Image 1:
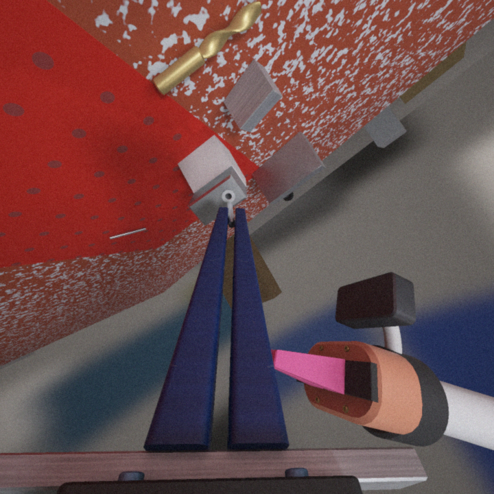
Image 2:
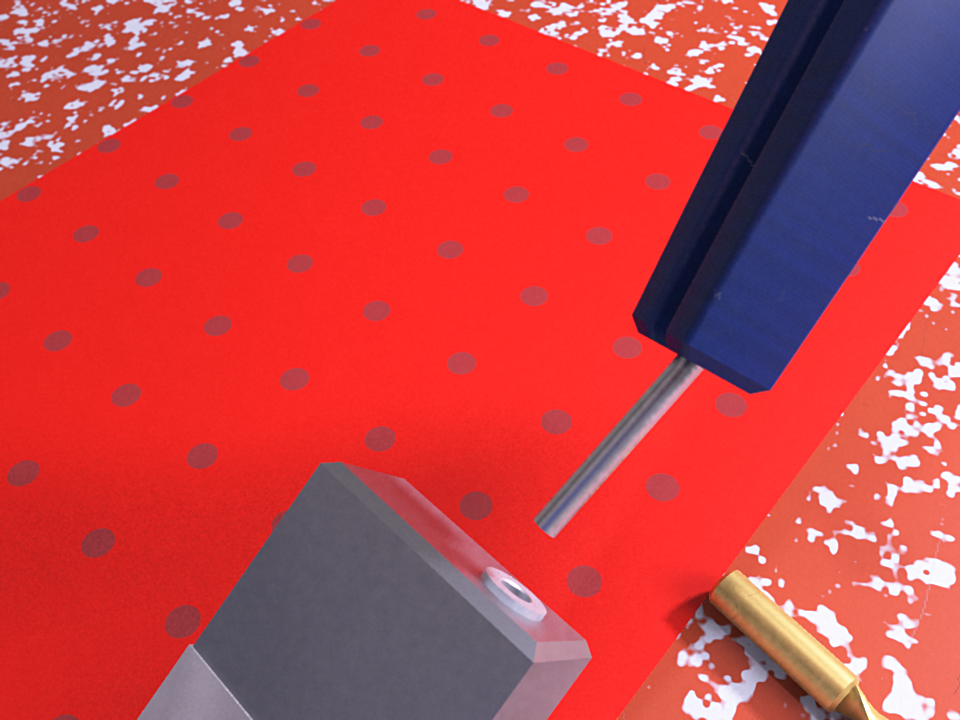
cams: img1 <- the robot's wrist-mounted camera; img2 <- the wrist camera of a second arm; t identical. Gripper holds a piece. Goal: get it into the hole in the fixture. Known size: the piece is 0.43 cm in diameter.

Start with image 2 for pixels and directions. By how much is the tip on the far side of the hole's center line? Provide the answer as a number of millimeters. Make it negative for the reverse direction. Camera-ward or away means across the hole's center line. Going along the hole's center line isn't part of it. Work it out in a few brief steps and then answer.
Image 2: tip at (543, 527), hole at (516, 590)
Image 1: tip at (229, 204), hole at (228, 196)
Let g be the gap along the axis, d the offset away from image 2's camera, and s the offset to the right in image 2
s ≈ -2.1 mm
In image 2 it looks 9.8 mm out along the axis: 0.97 g + 0.23 d = 9.8
In image 1 it looks 1.7 mm across the axis (right is positive): -0.89 d + 0.46 s = 1.7
Solving: g = 10.8 mm, d = -3.0 mm
=> -3.0
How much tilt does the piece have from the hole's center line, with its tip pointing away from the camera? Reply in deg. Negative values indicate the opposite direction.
0
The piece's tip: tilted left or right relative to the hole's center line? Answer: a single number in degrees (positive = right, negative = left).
-6
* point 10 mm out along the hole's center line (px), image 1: (228, 200)
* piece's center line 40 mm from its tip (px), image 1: (231, 220)
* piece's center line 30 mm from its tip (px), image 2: (677, 376)
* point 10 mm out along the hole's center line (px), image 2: (554, 537)
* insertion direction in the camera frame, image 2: [-0.57, 0.82, 0.06]
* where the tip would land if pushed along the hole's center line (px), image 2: (502, 585)
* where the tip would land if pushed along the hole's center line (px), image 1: (229, 200)
